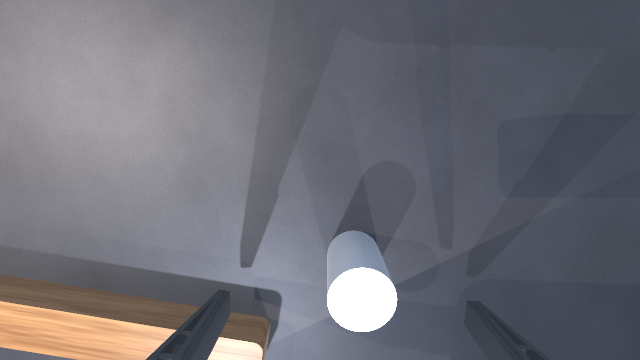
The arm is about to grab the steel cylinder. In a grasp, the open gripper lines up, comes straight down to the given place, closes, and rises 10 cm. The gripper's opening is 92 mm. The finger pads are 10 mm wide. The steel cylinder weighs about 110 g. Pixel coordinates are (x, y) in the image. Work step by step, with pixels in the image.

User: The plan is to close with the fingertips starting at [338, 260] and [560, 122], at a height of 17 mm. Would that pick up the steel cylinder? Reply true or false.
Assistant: Way in: a finger hits the steel cylinder at [344, 297].
Answer: false
